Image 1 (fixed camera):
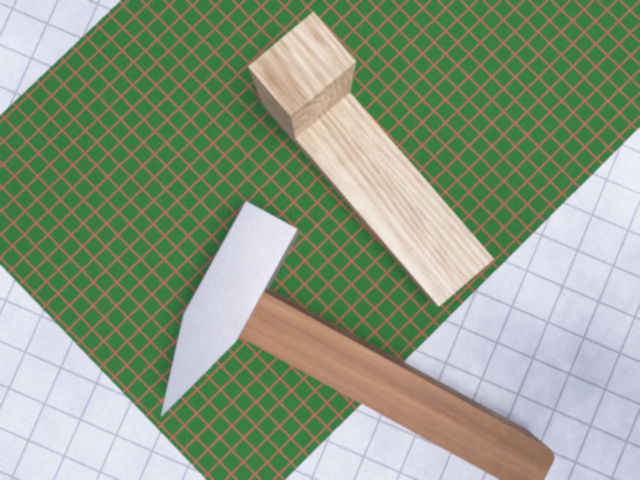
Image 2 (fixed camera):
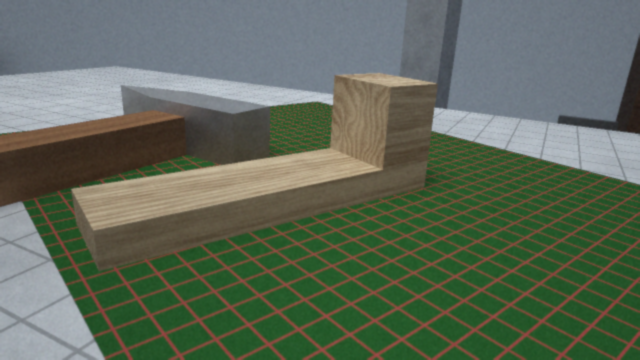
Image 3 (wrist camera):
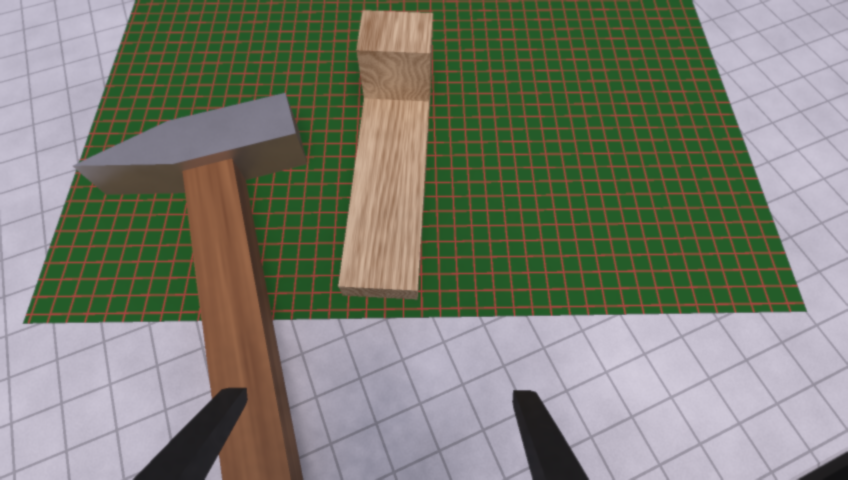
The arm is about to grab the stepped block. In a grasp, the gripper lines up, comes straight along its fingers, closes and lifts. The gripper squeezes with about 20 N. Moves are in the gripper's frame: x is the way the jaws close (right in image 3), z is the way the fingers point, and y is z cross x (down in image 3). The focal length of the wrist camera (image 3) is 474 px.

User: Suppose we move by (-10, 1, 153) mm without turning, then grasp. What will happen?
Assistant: It's held firmly, and lifts cleanly.

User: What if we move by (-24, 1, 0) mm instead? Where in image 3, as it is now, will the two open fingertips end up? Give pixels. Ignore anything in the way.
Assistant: (144, 394) and (409, 397)

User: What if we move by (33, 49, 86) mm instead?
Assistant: (403, 382) and (545, 383)

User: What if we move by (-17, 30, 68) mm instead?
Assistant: (273, 362) and (433, 363)

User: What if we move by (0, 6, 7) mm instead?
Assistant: (259, 400) and (506, 402)

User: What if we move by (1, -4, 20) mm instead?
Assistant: (275, 338) and (504, 340)

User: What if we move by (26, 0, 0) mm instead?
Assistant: (356, 394) and (622, 396)

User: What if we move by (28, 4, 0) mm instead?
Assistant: (365, 410) and (628, 412)
